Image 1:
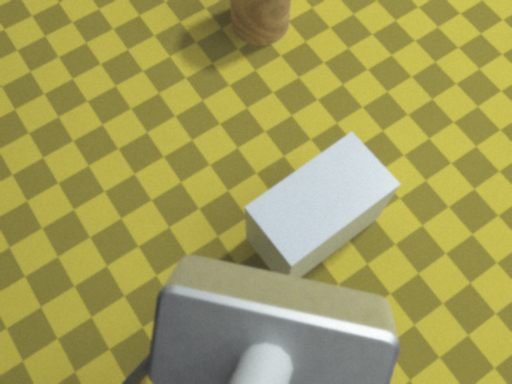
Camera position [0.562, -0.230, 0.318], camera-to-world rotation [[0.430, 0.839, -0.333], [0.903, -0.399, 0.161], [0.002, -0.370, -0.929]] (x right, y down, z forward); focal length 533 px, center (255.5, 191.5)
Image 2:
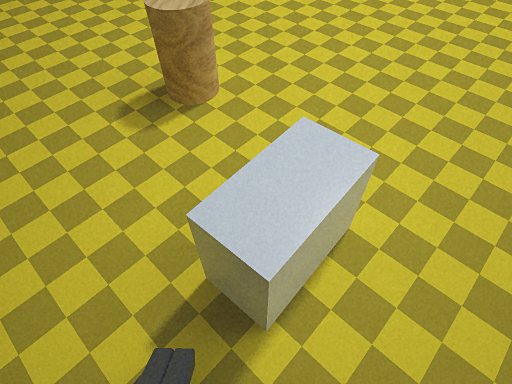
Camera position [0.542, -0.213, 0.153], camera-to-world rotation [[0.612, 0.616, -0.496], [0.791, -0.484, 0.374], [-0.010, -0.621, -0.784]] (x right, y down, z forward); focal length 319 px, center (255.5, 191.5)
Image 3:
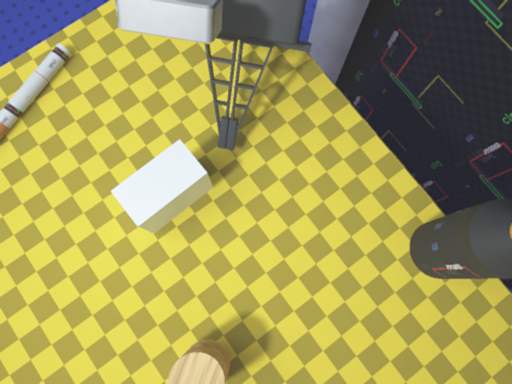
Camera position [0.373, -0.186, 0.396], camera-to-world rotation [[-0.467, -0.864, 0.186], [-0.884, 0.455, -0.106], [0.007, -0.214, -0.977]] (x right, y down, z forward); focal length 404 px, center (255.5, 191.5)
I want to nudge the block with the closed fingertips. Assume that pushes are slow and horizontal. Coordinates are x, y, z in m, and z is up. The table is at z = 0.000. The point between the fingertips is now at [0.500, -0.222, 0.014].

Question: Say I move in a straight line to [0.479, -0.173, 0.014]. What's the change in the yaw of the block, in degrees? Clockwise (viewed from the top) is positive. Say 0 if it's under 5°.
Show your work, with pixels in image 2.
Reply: The push goes from [174, 356] to [245, 250].
In image 2, it goes mostly up.
The center of mass is at [285, 221]. Projected to the push's height, it's at [283, 237].
The push's line passes left of the center of mass.
Pushing up, left of the center of mass, turns it clockwise.
Answer: 7

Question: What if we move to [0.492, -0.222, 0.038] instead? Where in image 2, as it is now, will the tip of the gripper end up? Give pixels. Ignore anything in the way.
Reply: [150, 324]
